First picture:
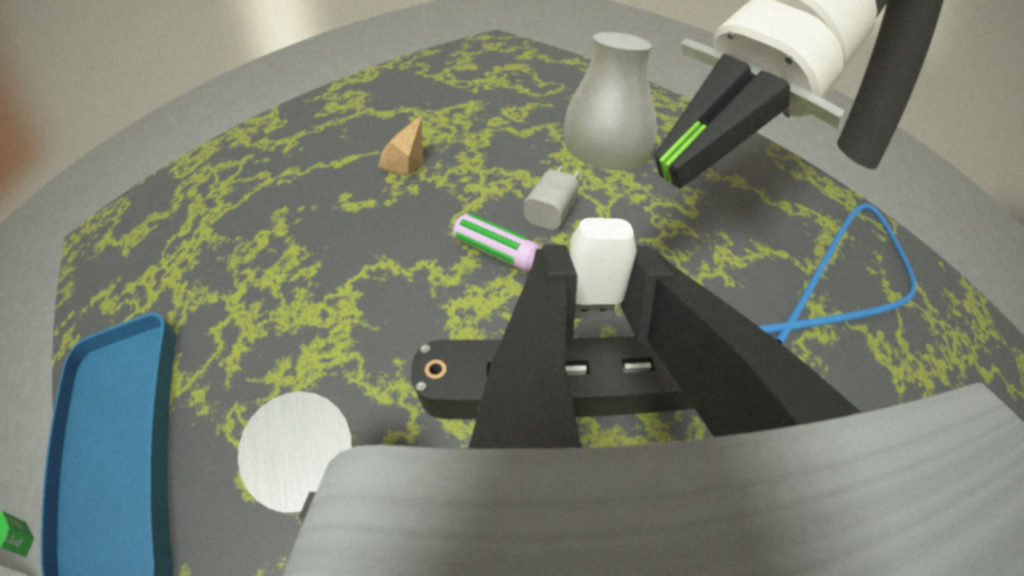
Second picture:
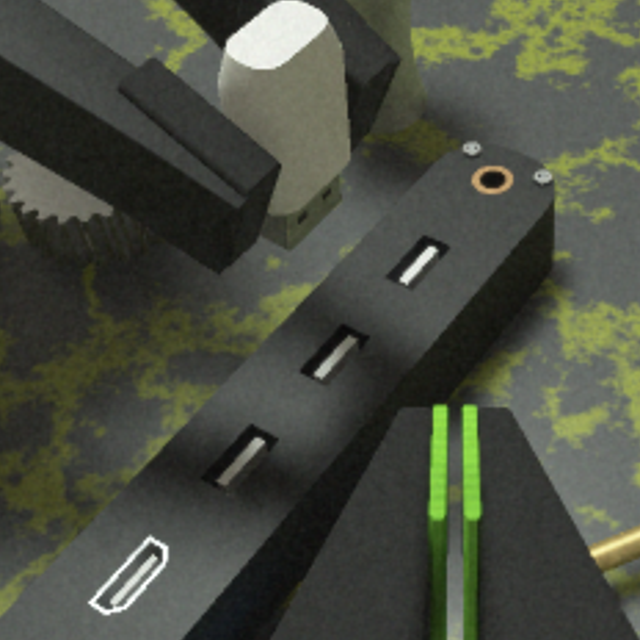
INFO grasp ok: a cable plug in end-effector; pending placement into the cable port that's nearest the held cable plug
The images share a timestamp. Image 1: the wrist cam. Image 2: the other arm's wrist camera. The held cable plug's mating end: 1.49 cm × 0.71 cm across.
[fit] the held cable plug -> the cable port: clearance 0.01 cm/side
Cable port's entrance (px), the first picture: (572, 367)
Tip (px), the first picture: (590, 312)
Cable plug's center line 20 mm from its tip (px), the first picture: (598, 271)
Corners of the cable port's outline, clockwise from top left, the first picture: (555, 360), (588, 359), (590, 374), (556, 375)
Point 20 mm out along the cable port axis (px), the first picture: (578, 342)
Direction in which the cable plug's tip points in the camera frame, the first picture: [0.00, 0.70, 0.71]
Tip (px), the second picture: (300, 217)
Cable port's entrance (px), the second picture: (334, 354)
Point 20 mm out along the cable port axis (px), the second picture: (321, 285)
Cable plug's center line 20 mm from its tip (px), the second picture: (289, 128)
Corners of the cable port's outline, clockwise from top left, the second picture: (342, 323), (371, 337), (326, 386), (297, 371)
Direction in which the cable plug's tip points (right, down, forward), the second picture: [-0.02, 0.56, 0.83]
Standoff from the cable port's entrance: 39.4 mm
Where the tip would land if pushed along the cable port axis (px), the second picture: (330, 363)
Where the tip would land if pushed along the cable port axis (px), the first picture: (577, 366)
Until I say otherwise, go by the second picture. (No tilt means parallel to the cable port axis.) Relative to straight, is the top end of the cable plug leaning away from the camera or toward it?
It leans 3.4 degrees toward the camera.
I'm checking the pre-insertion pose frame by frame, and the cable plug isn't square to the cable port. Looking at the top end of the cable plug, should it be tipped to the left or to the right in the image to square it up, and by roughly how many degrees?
To the left, about 3.1°
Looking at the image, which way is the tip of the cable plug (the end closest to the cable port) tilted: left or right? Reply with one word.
left
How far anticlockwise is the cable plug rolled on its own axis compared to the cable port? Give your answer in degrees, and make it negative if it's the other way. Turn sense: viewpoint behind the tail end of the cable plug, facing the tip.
-0.9
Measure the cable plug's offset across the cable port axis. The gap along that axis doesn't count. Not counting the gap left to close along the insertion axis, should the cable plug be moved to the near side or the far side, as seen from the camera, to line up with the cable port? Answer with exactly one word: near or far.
far
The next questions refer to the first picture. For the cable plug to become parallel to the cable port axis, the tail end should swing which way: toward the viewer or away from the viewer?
Toward
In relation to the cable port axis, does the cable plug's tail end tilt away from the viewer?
Yes
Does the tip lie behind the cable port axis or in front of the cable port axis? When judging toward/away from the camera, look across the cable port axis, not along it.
Behind
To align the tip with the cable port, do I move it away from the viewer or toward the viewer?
Toward
